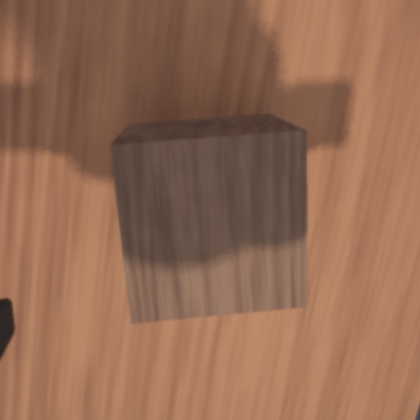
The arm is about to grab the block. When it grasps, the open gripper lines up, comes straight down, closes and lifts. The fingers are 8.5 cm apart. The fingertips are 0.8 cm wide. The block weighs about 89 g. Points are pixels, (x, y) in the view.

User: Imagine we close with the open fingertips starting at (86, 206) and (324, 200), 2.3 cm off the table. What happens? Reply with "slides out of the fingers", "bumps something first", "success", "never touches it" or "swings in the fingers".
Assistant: success
